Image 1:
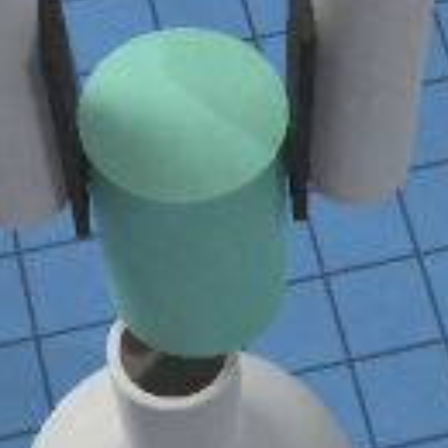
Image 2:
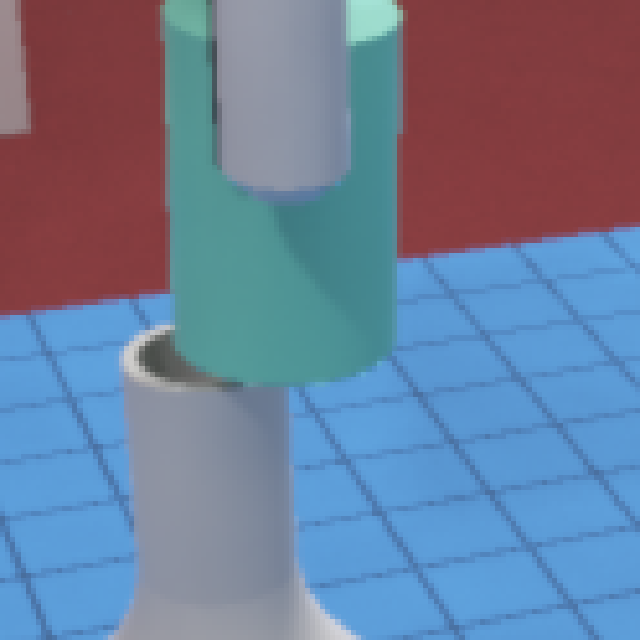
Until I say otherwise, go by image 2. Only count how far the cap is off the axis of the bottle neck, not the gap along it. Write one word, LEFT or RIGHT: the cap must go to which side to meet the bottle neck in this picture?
LEFT
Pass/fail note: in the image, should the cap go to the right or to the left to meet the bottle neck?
To the left
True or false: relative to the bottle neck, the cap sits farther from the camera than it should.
False
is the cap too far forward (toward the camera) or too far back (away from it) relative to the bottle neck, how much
too far forward, 3 mm
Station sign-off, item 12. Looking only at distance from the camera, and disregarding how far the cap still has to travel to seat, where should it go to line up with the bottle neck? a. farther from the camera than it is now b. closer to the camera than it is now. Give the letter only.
a
